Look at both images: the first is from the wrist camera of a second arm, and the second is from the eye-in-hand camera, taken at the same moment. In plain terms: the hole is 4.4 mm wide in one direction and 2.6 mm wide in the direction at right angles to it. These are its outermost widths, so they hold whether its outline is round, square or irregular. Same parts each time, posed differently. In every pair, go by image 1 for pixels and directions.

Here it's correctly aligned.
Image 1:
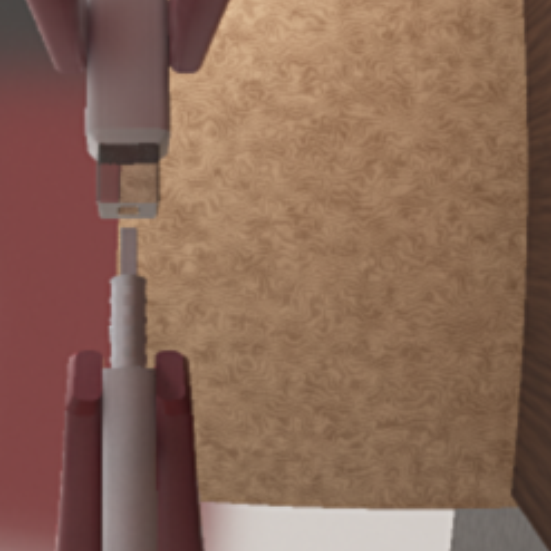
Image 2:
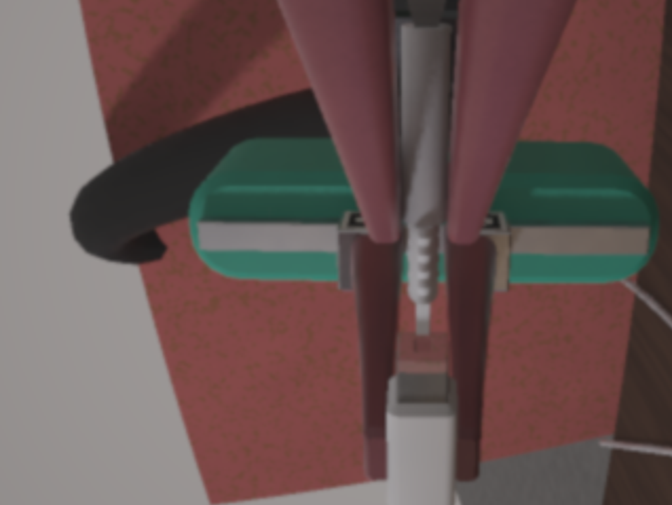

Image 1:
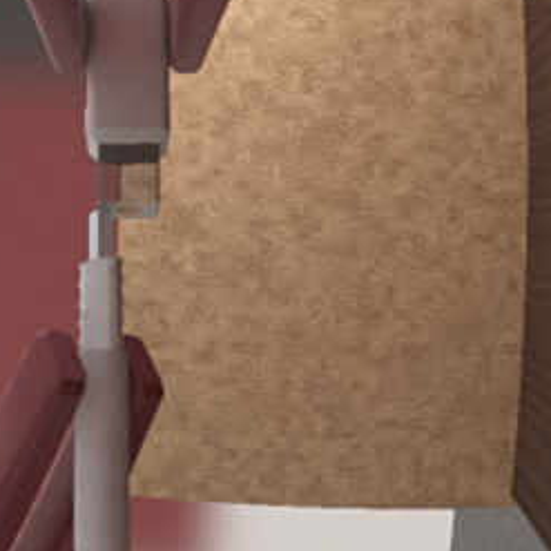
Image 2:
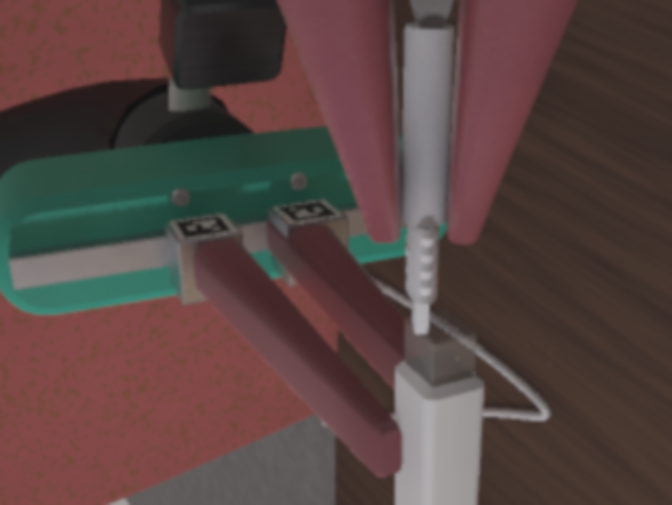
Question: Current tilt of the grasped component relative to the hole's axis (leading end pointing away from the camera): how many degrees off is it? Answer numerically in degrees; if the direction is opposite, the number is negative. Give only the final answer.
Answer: -1
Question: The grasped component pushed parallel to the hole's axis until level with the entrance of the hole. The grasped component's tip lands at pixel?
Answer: (100,211)
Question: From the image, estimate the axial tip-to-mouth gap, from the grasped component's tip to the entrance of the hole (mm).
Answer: 0 mm

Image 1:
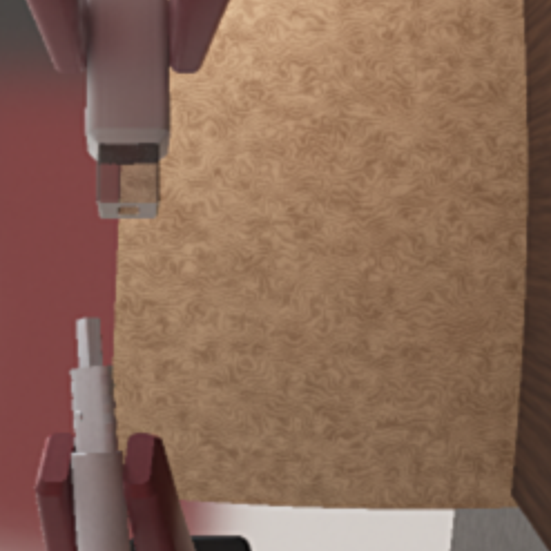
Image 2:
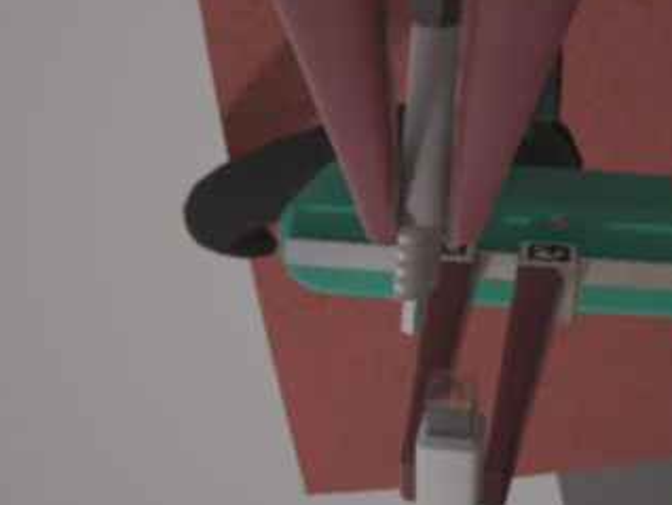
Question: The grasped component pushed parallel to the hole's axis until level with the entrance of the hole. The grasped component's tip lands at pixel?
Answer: (88,222)
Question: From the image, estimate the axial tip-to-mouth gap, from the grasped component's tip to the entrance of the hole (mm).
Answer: 14 mm
